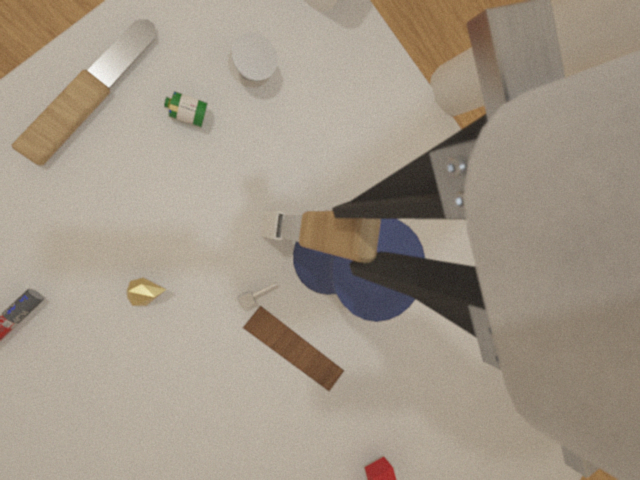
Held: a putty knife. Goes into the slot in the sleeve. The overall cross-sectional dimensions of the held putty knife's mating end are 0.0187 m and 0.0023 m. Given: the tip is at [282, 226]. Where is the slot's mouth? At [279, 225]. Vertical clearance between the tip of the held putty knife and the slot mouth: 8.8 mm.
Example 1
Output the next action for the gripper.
It's lined up and straight, so push it straight in.

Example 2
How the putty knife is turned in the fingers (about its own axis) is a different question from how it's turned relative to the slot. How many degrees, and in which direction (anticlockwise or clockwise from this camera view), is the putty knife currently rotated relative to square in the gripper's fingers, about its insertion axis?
26°, clockwise

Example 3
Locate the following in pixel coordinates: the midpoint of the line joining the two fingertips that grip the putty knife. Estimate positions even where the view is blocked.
[353, 234]

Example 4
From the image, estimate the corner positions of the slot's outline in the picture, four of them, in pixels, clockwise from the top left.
[278, 213], [283, 214], [280, 238], [275, 237]

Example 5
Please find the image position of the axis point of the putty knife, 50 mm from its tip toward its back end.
[300, 228]

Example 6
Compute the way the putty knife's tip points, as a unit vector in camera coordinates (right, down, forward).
[-0.35, -0.06, 0.94]

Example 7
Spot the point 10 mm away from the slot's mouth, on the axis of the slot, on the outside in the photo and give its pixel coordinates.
[282, 226]

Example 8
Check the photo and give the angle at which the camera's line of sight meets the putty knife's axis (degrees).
15 deg

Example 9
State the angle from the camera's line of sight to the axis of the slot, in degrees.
14 deg

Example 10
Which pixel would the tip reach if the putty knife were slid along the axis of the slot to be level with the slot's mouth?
[279, 226]

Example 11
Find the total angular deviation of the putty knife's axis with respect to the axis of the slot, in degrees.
0 deg
